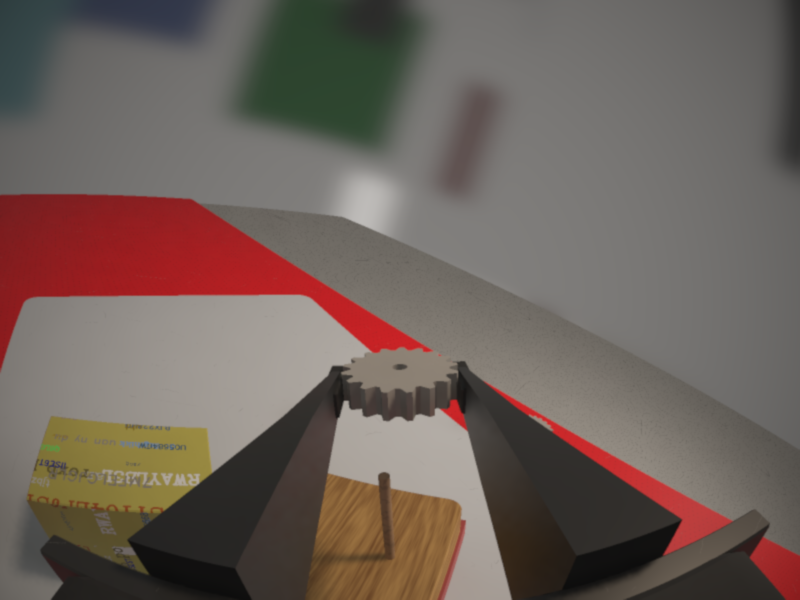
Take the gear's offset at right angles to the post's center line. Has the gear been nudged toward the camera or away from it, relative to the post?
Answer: Away from it
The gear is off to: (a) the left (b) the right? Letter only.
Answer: b
